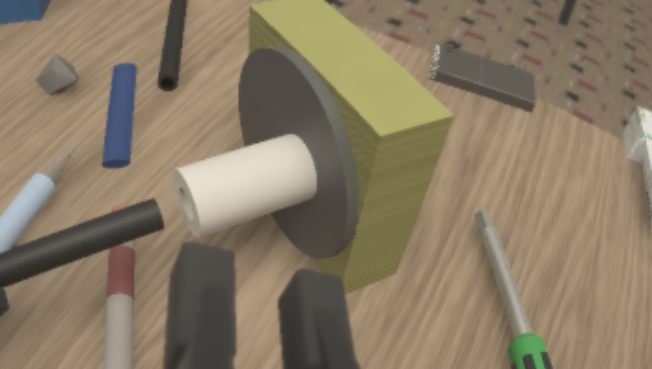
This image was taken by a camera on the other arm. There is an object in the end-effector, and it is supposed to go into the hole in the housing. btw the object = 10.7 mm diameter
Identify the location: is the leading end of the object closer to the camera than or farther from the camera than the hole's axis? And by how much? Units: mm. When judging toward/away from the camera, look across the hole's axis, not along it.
Can't tell exactly from this view: probably between 9 mm closer and 3 mm farther. A closer look or another angle would help.
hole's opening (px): (186, 203)
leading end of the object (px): (158, 213)
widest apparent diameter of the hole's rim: 34 px
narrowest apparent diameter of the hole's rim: 7 px
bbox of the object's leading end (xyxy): [152, 197, 164, 229]
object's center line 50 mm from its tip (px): (10, 267)
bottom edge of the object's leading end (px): (163, 229)
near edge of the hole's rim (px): (189, 202)
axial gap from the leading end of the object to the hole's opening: 10 mm
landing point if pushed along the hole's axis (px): (186, 203)
